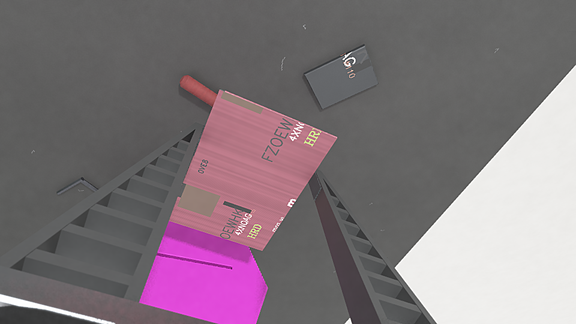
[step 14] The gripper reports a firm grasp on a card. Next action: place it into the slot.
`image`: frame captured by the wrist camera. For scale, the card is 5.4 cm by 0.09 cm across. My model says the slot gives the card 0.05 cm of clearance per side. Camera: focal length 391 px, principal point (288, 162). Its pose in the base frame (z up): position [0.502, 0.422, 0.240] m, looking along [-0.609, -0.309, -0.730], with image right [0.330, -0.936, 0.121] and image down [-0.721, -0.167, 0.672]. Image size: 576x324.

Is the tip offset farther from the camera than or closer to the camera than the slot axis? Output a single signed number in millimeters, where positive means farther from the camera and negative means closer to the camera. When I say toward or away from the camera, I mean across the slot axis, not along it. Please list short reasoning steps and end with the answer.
Tip at (216, 235), slot at (190, 259)
Gap along the axis ≈ 36.9 mm
Pushed straight in, it lands at (193, 271)
Its miss has a component of 8.7 px closer to the camera
Scale that way ≈ 1.4 px/mm
Offset = 8.7 / 1.4 = 6.2 mm
Answer: -6.2

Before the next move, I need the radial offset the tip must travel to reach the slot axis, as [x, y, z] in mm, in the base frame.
[0.4, 2.3, -7.8]

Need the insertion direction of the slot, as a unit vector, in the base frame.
[-0.99, 0.16, 0.00]

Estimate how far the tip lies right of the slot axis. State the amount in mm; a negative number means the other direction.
5.3

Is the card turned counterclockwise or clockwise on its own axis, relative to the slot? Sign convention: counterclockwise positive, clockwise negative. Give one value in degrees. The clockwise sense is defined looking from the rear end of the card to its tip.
-10

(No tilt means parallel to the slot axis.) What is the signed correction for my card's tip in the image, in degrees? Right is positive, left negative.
-3°

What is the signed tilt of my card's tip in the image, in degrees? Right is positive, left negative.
3°

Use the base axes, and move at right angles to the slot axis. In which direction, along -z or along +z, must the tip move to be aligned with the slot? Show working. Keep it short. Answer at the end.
Move right ≈ -5.3 mm, along [-0.15, -0.90, 0.41]
Move farther from the camera ≈ 6.2 mm, along [-0.07, -0.41, -0.91]
z: -5.3 × 0.41 + 6.2 × -0.91 = -7.8 mm
Answer: -z

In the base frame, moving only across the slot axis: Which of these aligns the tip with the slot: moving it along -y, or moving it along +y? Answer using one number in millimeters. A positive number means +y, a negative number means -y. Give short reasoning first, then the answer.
Move right ≈ -5.3 mm, along [-0.15, -0.90, 0.41]
Move farther from the camera ≈ 6.2 mm, along [-0.07, -0.41, -0.91]
y: -5.3 × -0.9 + 6.2 × -0.41 = 2.2 mm
Answer: 2.2

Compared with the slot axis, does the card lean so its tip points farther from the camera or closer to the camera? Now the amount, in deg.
farther, 1°

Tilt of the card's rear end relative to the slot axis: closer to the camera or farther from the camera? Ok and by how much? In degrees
closer, 1°

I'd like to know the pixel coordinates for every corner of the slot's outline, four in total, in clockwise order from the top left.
(145, 250), (231, 266), (231, 268), (145, 252)

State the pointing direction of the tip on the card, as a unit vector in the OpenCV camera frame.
[-0.42, 0.70, 0.57]

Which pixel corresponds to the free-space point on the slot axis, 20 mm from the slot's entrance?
(202, 241)

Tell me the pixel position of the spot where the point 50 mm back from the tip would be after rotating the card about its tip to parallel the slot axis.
(256, 174)

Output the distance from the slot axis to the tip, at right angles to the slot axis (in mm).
8.1 mm
